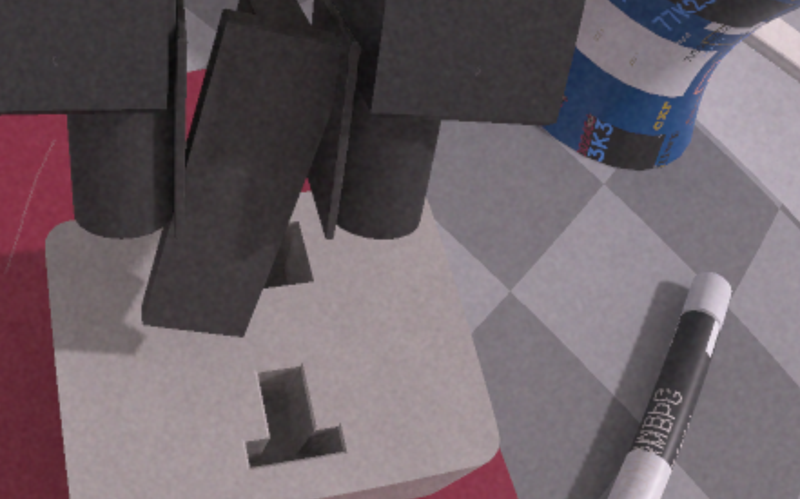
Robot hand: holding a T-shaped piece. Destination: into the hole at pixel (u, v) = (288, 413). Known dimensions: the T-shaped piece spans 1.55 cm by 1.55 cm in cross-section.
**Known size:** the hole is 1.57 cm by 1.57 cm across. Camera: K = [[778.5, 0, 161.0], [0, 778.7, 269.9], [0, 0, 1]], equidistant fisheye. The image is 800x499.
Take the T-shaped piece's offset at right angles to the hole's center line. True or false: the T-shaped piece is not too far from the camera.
False

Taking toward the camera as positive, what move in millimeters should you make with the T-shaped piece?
10 mm

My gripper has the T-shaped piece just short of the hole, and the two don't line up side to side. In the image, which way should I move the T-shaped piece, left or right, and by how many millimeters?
Right, 20 mm

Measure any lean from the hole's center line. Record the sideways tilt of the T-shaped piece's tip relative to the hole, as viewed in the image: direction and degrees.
Left, 5.2°

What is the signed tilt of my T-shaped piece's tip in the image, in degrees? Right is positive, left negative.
-5.2°

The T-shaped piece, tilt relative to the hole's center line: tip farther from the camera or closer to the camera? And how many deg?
26.5 deg closer

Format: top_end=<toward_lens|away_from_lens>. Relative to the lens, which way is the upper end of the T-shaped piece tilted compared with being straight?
top_end=away_from_lens

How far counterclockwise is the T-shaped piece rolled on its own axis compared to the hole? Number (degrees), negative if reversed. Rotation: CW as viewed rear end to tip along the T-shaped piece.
-8.2
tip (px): [189, 297]
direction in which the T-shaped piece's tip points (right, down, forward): [-0.21, 0.75, 0.62]
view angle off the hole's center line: 18.2 deg
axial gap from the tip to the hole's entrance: 12 mm
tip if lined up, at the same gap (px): [300, 391]
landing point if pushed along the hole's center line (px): [187, 327]
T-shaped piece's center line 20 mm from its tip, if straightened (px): [194, 235]
